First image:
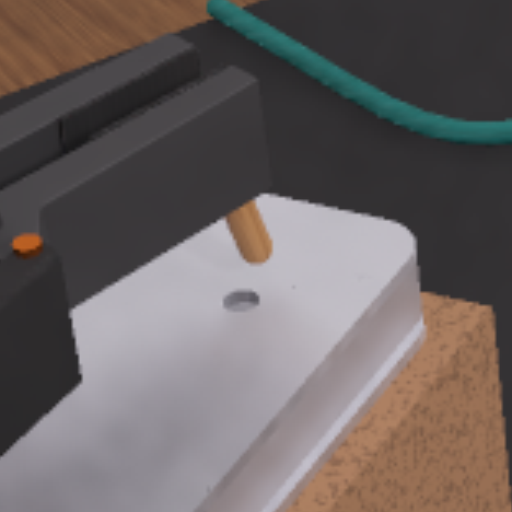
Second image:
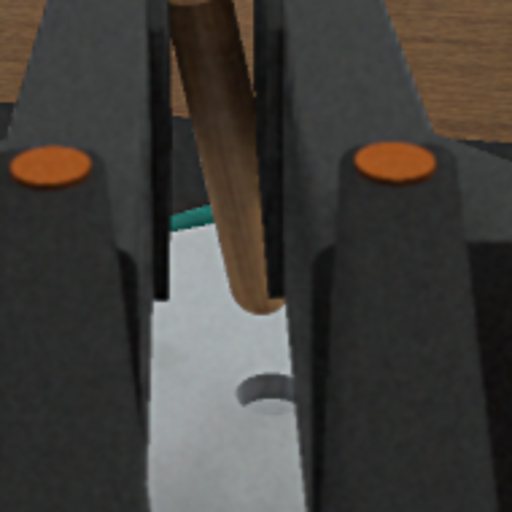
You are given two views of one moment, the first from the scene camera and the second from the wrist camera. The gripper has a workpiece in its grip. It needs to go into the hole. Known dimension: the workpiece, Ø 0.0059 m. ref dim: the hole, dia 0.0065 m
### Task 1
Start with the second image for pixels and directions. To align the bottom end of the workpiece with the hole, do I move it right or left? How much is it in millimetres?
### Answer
0 mm
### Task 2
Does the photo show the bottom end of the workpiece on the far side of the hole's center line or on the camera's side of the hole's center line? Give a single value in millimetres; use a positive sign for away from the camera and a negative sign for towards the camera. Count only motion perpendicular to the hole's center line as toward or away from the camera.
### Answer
6
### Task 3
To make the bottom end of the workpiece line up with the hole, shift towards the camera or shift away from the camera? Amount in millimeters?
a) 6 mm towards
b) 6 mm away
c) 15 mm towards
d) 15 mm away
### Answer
a
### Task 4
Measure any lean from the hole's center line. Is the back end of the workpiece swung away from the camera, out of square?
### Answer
No
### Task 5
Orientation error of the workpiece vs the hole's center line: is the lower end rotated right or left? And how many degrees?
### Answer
right, 10.0°
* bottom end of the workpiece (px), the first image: (261, 260)
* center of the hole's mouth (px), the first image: (241, 300)
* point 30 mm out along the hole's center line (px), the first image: (219, 154)
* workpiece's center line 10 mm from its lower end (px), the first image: (241, 214)
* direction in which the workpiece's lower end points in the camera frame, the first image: [0.31, 0.77, 0.55]
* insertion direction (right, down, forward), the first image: [0.08, 0.80, 0.59]
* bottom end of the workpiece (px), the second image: (266, 306)
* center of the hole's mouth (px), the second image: (272, 393)
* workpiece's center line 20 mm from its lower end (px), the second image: (226, 127)
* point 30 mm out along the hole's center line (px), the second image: (270, 81)
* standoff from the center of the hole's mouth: 5 mm
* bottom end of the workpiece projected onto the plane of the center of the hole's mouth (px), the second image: (267, 358)
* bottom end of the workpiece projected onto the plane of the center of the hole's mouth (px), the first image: (265, 285)
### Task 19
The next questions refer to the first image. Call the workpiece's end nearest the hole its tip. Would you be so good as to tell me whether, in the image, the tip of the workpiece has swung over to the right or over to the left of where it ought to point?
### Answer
It has swung 13.6° over to the right.
